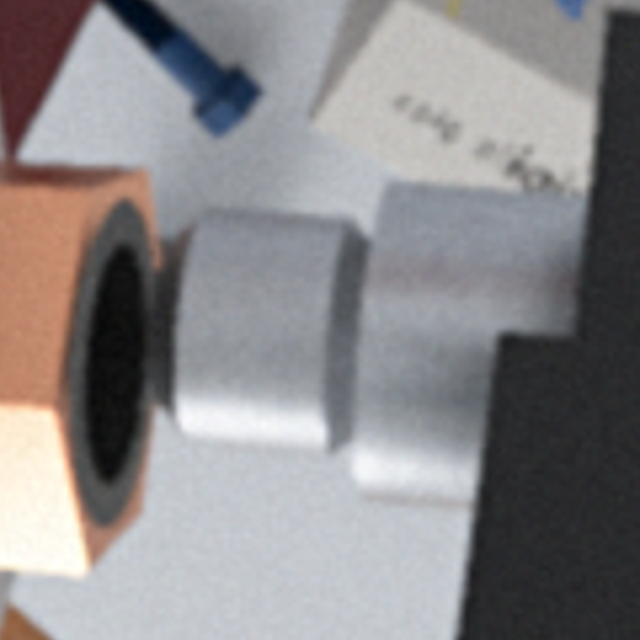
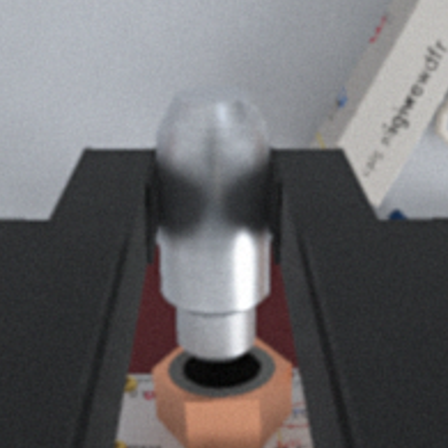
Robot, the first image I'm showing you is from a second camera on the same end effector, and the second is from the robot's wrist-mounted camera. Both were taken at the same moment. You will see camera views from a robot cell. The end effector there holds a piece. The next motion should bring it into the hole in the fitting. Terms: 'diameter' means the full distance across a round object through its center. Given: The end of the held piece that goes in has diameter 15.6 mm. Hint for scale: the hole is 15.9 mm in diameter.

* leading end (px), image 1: [168, 322]
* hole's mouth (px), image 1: [116, 363]
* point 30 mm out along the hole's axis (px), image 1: [577, 396]
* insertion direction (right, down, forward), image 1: [-1.00, -0.07, -0.01]
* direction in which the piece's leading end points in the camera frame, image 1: [-1.00, -0.08, -0.03]
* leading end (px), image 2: [216, 347]
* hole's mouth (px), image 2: [221, 367]
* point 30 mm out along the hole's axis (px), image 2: [215, 233]
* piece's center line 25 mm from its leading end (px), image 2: [214, 237]
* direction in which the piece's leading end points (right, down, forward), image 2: [0.02, 0.99, 0.16]
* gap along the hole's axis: 2.8 mm
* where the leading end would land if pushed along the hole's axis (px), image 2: [217, 358]
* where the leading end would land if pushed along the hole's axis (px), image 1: [127, 319]
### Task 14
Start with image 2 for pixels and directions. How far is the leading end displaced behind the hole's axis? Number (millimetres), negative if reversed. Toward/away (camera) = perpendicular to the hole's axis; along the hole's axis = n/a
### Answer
3.5
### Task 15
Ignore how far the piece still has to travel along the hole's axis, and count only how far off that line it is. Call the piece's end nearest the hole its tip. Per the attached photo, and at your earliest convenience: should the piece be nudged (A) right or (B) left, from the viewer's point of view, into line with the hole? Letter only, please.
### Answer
A
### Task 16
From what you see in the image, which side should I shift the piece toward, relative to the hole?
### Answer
The right
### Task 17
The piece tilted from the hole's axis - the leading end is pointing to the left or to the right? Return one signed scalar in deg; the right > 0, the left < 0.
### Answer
-1
